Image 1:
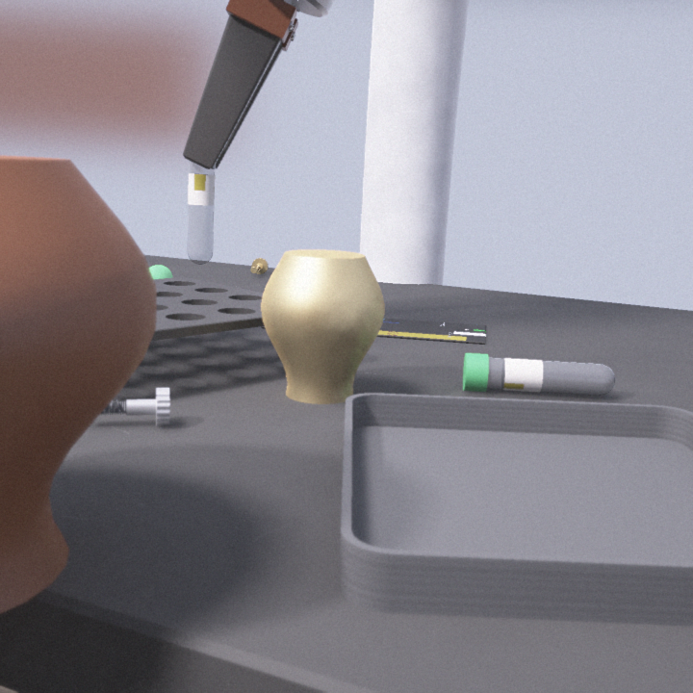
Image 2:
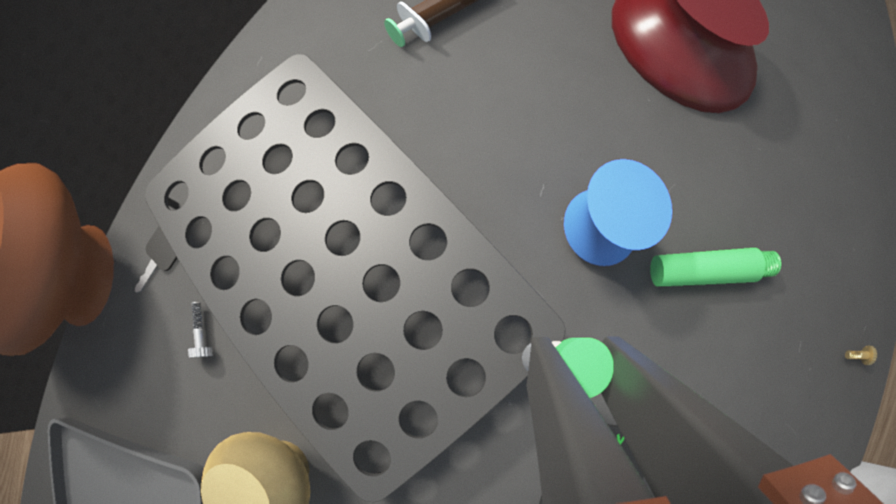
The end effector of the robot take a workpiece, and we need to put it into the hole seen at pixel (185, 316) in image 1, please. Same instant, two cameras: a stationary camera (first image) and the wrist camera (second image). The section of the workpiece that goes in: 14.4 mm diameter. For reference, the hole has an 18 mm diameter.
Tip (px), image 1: [199, 264]
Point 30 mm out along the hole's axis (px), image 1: [185, 249]
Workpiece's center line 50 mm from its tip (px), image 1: [201, 174]
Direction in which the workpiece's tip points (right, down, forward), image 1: [-0.05, 0.98, 0.19]
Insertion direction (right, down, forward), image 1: [-0.04, 0.98, 0.21]
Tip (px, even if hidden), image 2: [535, 357]
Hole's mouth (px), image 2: [290, 363]
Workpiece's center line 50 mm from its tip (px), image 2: [567, 364]
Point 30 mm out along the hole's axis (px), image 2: [265, 366]
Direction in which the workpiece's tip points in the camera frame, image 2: [0.00, 0.18, 0.98]
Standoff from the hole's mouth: 10.2 mm
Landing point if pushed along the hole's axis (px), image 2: [531, 356]
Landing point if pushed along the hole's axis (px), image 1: [199, 282]
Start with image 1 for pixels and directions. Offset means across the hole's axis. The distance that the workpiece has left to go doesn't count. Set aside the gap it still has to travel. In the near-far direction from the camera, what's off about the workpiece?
It's too far from the camera.
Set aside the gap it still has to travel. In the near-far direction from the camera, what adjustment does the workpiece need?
Move it nearer the camera.
